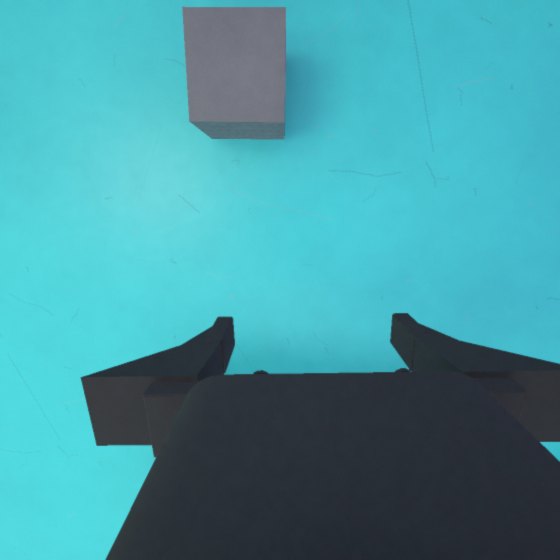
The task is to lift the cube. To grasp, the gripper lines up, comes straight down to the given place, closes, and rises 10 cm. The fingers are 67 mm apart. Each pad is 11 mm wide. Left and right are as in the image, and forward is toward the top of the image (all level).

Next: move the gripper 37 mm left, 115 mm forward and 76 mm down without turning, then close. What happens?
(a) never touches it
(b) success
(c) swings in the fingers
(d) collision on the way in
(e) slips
b
